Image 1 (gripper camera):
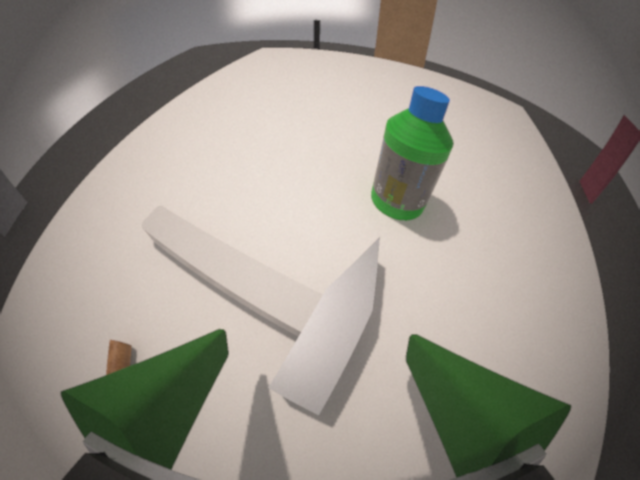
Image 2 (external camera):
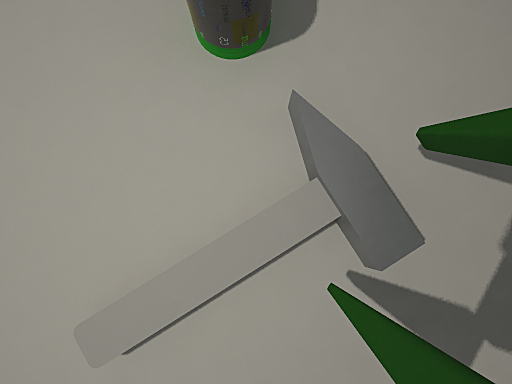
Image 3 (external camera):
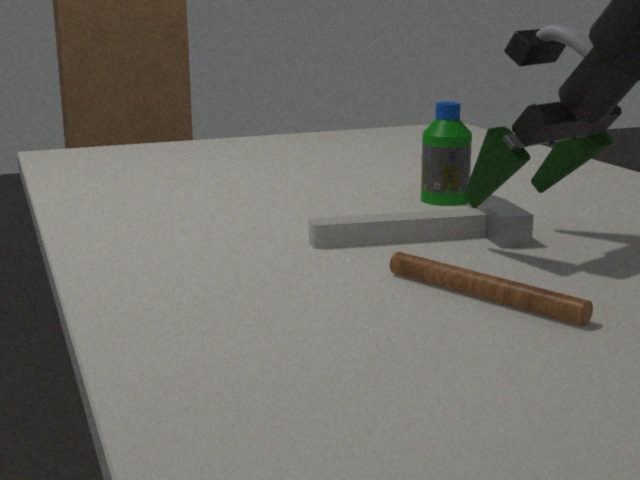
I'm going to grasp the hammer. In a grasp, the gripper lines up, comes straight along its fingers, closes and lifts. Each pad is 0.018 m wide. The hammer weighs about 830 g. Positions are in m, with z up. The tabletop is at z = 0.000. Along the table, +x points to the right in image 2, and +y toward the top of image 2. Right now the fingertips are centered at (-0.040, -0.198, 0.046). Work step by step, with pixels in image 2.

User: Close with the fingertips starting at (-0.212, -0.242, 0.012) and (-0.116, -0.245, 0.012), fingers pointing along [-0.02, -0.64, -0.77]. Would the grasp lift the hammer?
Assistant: Open fingertips: (97, 284) and (246, 288)
Their height above the table: 0.012 m
Way in: a finger hits the hammer at (252, 256).
Answer: No
